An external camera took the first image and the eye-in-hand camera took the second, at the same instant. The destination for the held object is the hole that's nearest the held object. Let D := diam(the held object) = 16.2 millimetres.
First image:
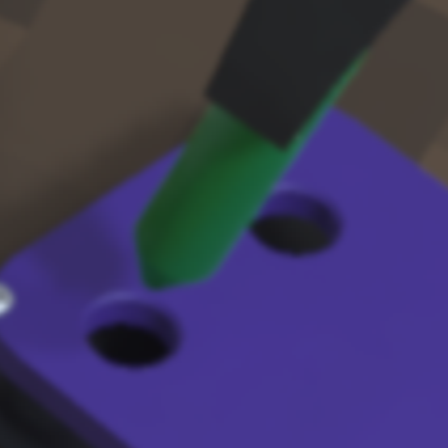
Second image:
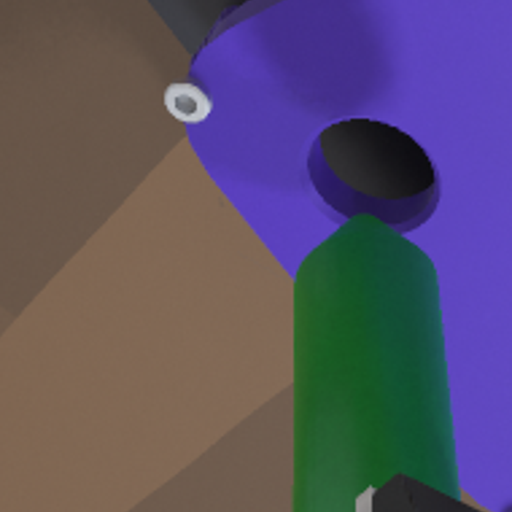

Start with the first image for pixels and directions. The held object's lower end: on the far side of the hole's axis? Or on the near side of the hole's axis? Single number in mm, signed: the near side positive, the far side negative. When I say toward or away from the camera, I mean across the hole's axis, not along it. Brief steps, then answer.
The first image: leading end at [151, 282], hole at [131, 330]
The second image: leading end at [363, 227], hole at [368, 177]
Let g be the gap along the axis, d the offset away from the first image's camera, and s the offset to the right in the first image
s ≈ 1.6 mm
In the first image it looks 8.6 mm out along the axis: 0.69 g + 0.72 d = 8.6
In the second image it looks 5.6 mm out along the axis: 0.63 g - 0.77 d + 0.03 s = 5.6
Solving: g = 10.8 mm, d = 1.6 mm
Final answer: -1.6
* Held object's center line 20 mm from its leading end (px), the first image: [203, 205]
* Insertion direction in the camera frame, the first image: [-0.02, 0.55, 0.83]
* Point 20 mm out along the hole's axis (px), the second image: [325, 281]
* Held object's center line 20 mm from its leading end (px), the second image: [369, 352]
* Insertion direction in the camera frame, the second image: [0.26, -0.55, 0.79]
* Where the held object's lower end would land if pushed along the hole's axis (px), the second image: [385, 173]
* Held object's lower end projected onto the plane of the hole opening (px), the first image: [141, 325]
